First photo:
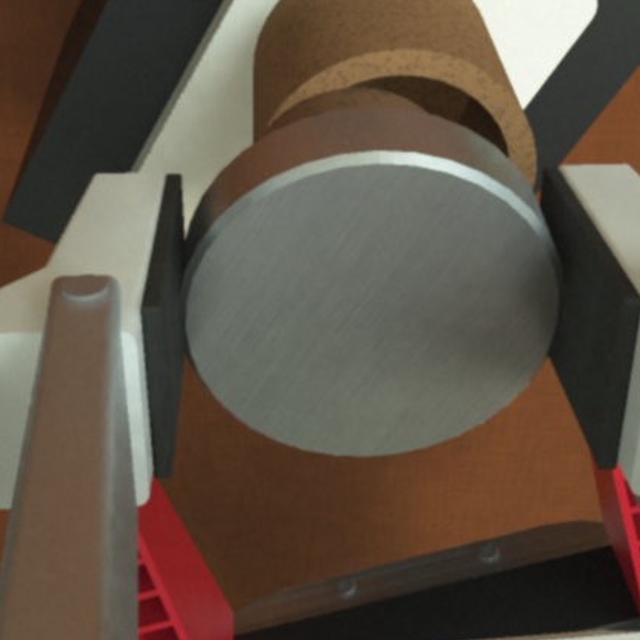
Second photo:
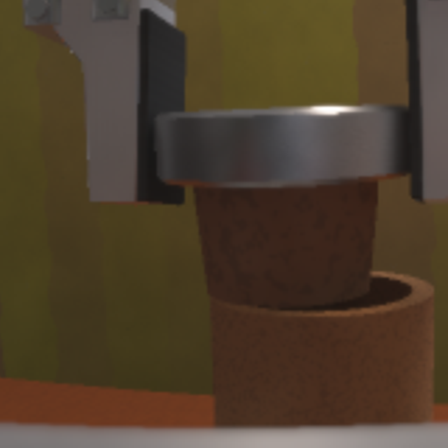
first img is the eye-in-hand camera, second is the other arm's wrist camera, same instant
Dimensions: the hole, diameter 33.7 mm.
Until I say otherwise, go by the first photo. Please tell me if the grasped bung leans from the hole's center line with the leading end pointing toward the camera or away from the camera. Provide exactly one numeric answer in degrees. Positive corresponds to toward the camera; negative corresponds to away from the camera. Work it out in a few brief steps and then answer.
If it were straight, the grasped bung would be seen about 32° from end-on
It's seen about 32° from end-on
Its back end leans 32 - 32 = 0°
Answer: 0
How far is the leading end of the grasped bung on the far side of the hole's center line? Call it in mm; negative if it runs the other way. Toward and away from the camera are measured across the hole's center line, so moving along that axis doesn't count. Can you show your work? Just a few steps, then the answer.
The first photo: leading end at [351, 181], hole at [394, 180]
The second photo: leading end at [288, 289], hole at [321, 290]
Let g be the gap along the axis, d the offset away from the first photo's camera, and s the offset to the right in the first photo
s ≈ -6.1 mm
In the first photo it looks -1.2 mm out along the axis: 0.53 g + 0.85 d + 0.03 s = -1.2
In the second photo it looks 0.4 mm out along the axis: 0.98 g - 0.21 d = 0.4
Solving: g = 0.1 mm, d = -1.3 mm
Answer: -1.3
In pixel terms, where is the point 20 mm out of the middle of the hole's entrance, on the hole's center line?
[410, 259]
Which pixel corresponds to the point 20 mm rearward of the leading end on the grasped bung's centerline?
[362, 260]
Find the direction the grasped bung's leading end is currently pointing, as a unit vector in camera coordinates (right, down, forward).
[-0.01, -0.58, 0.82]
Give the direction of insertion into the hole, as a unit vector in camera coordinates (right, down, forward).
[-0.01, -0.58, 0.82]
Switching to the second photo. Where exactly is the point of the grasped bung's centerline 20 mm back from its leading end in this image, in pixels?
[285, 181]
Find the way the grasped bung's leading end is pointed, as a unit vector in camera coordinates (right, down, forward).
[0.04, 1.00, 0.06]
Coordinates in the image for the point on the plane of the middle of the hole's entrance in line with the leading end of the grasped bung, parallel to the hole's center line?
[288, 289]
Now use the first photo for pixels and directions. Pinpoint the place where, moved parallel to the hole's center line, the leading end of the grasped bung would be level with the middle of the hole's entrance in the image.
[351, 180]
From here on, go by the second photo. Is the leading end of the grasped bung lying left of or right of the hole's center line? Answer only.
Left
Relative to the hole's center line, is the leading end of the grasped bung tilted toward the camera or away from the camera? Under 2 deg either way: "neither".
neither
